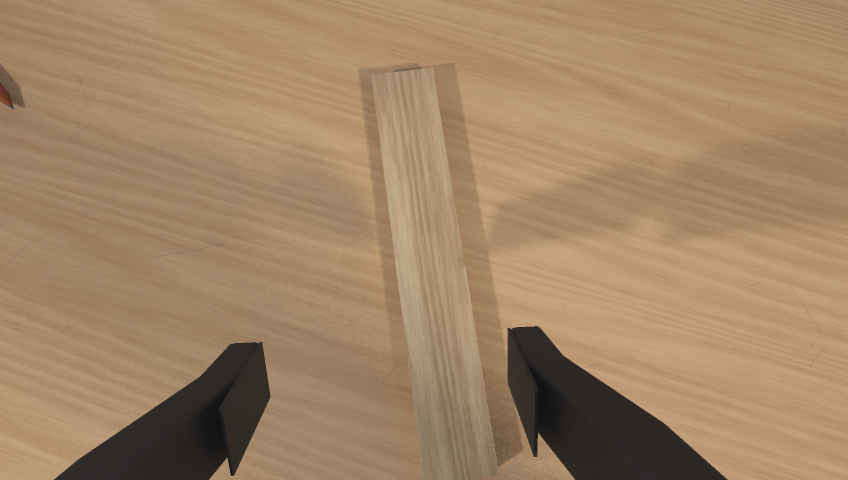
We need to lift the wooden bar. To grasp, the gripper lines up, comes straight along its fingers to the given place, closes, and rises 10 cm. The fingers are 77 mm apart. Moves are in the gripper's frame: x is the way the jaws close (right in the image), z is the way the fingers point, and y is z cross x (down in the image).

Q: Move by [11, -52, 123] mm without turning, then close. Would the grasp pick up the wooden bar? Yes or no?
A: Yes

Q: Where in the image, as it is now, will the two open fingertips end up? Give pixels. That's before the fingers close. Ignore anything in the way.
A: [338, 160] and [481, 153]

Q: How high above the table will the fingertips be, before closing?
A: 13 mm
